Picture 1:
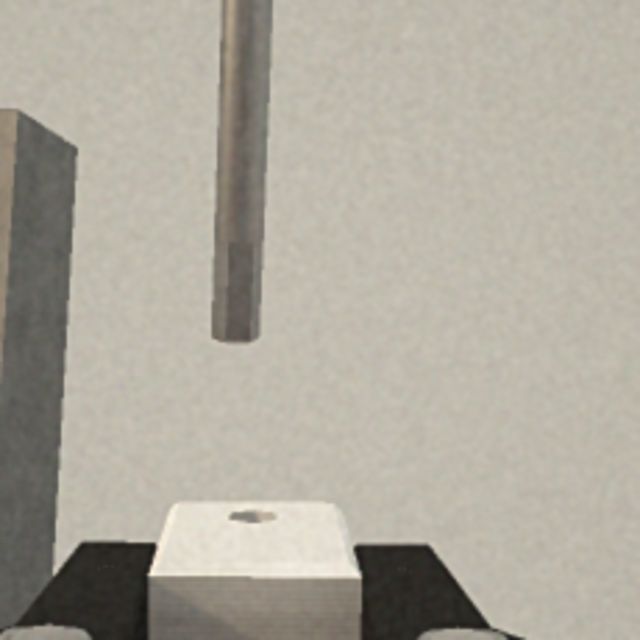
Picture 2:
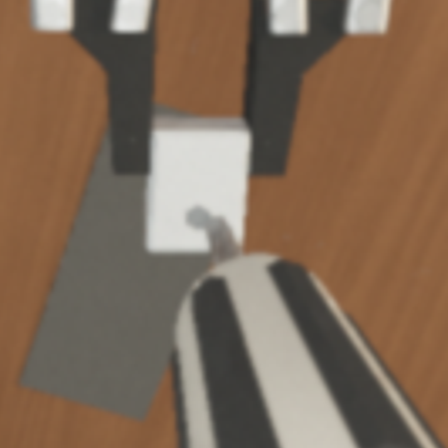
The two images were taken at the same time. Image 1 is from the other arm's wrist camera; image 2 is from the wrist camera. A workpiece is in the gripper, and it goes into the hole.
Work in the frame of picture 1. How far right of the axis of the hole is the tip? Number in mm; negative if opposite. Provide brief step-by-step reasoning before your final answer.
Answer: Tip at [235, 339], hole at [253, 516]
Gap along the axis ≈ 18.9 mm
Pushed straight in, it lands at [233, 525]
Its miss has a component of 20.3 px left
Scale that way ≈ 9.74 px/mm
Offset = 20.3 / 9.74 = 2.1 mm
So: -2.1
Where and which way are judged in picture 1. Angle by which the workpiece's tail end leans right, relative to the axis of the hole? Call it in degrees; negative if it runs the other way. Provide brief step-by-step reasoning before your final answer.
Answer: Tip at [235, 339]
30 mm back along its center line: [246, 31]
If it were straight, that would be at [238, 35]
The difference has a component of 8.0 px right
At about 10.33 px/mm, that's 8.0 / 10.33 = 0.8 mm
Its tail end leans asin(0.8 / 30) = 2° that way, so its tip points left
So: 2
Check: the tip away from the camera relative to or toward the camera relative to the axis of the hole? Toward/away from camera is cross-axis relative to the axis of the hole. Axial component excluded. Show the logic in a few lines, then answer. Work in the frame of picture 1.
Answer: Picture 1: tip at [235, 339], hole at [253, 516]
Picture 2: tip at [216, 226], hole at [197, 217]
Let g be the gap along the axis, d the offset away from picture 1's camera, and s the offset to the right in picture 1
s ≈ -2.1 mm
In picture 1 it looks 17.4 mm out along the axis: 0.97 g + 0.25 d = 17.4
In picture 2 it looks 2.4 mm out along the axis: 0.27 g + 0.92 d - 0.27 s = 2.4
Solving: g = 18.9 mm, d = -3.5 mm
So: Toward
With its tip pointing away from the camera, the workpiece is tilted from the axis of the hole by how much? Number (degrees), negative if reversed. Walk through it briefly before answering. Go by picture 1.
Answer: Tip at [235, 339]
30 mm back along its center line: [246, 31]
If it were straight, that would be at [238, 35]
The difference has a component of 6.0 px toward the camera
At about 1.86 px/mm, that's 6.0 / 1.86 = 3.2 mm
Its tail end leans asin(3.2 / 30) = 6° that way, so its tip points away from the camera
So: 6
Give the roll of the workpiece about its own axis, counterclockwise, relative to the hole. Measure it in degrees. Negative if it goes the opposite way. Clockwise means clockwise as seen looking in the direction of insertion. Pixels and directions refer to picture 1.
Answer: -22
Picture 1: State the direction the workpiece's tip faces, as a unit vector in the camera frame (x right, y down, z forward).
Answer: [-0.04, 0.98, 0.17]
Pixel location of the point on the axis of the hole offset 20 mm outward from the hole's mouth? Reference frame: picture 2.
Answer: [204, 246]
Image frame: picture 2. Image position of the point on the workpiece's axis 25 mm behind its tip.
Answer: [225, 251]
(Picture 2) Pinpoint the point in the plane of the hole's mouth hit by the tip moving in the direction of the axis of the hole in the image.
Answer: [208, 200]
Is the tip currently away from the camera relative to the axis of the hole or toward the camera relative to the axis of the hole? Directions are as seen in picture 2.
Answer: Toward
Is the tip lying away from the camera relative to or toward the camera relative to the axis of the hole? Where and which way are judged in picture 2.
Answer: Toward
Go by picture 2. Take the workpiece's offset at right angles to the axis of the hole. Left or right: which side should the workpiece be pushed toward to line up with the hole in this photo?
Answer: left
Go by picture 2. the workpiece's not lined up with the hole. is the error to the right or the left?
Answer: to the right
